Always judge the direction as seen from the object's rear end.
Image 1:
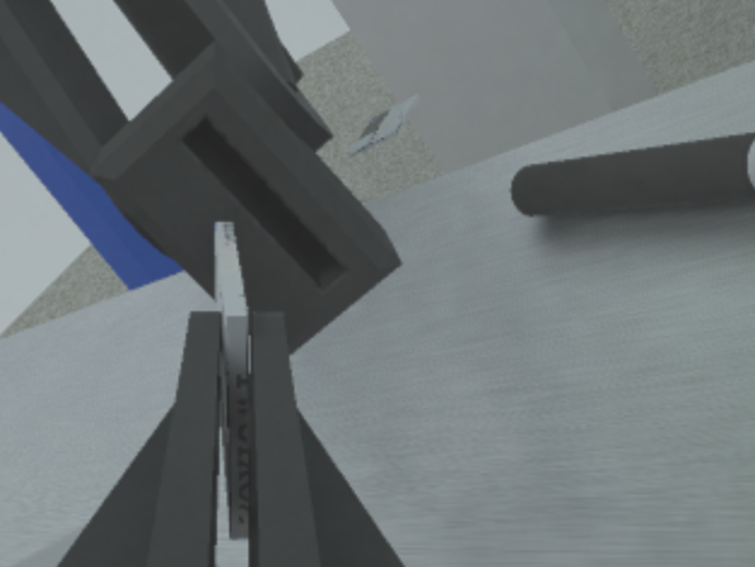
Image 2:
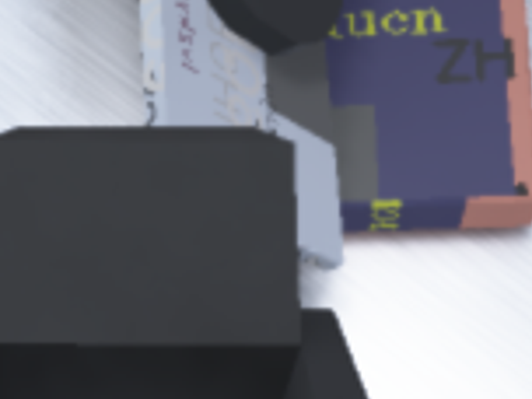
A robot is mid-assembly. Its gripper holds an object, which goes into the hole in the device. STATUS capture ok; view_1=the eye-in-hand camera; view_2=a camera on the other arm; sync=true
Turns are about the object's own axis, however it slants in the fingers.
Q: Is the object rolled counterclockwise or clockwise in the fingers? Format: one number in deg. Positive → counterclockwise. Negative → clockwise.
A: 2

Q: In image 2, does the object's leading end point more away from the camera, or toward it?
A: toward

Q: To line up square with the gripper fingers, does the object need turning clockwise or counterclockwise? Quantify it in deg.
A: clockwise, 2°
